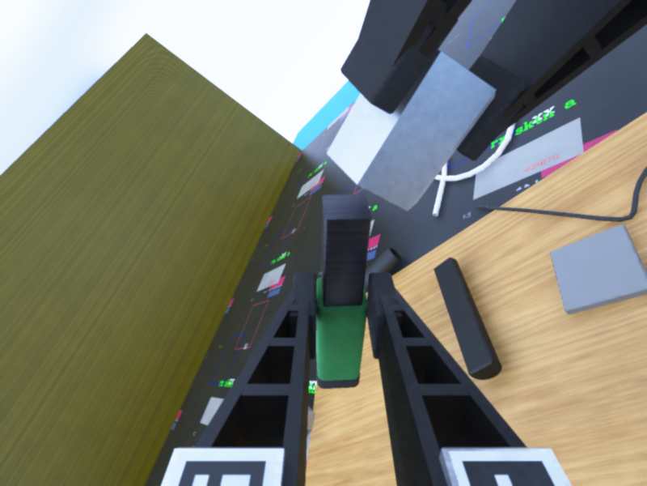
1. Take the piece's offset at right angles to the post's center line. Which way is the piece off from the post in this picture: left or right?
right

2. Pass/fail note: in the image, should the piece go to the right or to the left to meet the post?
To the left

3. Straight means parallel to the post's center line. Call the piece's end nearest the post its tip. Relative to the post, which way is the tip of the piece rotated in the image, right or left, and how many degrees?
Left, 27 degrees

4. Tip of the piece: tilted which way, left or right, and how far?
27° to the left

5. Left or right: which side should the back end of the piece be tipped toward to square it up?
Left

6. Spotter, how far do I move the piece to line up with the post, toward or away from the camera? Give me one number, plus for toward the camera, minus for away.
+3.1 mm

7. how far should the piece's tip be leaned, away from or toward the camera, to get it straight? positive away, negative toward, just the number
+12°

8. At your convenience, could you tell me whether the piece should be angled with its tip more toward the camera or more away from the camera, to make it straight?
Away
